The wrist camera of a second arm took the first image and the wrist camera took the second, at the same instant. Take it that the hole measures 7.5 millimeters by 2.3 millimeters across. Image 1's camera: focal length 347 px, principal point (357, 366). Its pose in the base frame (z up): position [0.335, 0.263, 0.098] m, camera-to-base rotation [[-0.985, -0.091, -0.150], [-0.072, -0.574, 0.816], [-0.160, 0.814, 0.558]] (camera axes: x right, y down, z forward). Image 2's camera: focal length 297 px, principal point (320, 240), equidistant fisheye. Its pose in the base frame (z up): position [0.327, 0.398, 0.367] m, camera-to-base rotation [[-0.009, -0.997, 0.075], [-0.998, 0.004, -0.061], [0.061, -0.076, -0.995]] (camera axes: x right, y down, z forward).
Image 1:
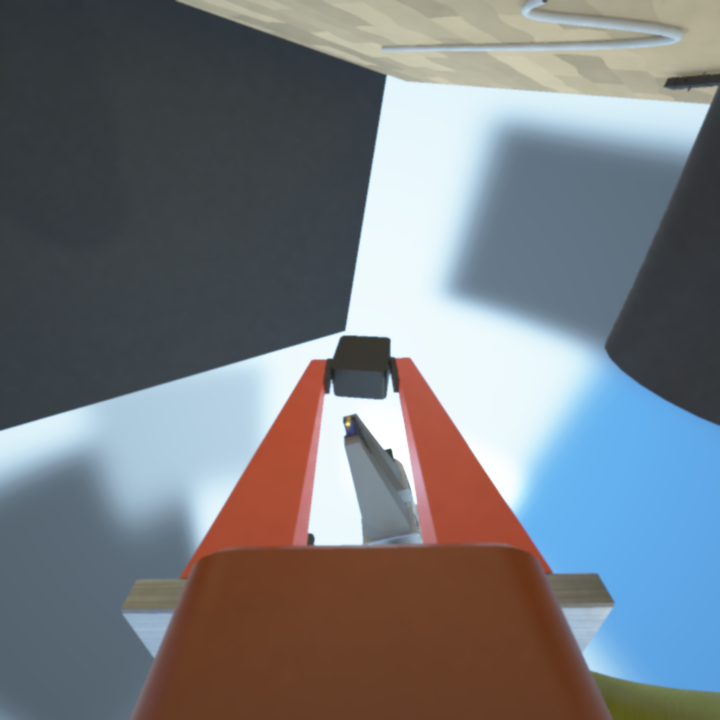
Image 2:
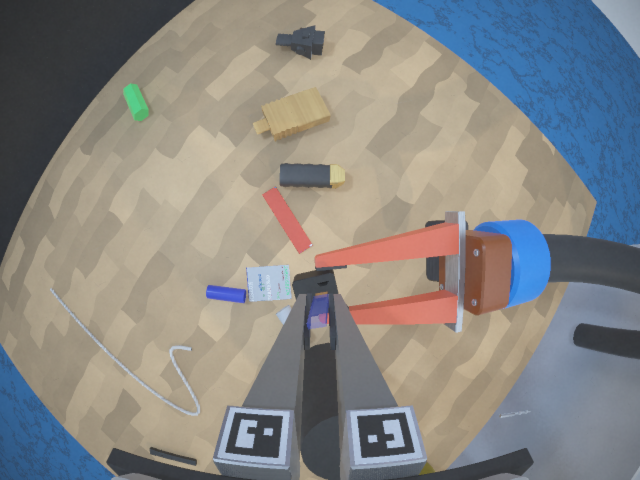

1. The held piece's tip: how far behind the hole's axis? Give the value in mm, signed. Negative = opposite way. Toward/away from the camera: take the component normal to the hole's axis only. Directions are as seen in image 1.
1.2
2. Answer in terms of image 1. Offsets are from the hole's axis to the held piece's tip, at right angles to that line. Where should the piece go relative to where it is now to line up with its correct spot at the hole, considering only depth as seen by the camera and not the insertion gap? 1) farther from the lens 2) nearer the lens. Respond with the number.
2
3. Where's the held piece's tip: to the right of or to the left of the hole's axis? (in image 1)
Left
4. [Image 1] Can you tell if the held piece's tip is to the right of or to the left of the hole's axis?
Left
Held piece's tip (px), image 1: (348, 419)
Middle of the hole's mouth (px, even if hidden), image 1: (347, 386)
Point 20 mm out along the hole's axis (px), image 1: (350, 417)
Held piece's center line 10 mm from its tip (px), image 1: (349, 431)
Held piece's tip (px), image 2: (321, 293)
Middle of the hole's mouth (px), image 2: (323, 283)
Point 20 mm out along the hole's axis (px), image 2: (324, 294)
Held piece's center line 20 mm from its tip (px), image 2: (319, 308)
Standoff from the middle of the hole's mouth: 22.3 mm
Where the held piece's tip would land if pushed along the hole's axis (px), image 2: (321, 282)
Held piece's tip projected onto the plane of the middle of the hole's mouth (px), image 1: (344, 385)
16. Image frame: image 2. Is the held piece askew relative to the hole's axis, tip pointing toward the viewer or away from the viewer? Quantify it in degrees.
0.7° toward
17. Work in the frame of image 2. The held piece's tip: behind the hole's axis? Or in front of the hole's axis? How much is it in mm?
1.2 mm in front
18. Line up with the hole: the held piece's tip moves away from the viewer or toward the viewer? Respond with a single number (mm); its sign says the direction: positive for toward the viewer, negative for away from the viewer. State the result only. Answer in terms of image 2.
-1.2
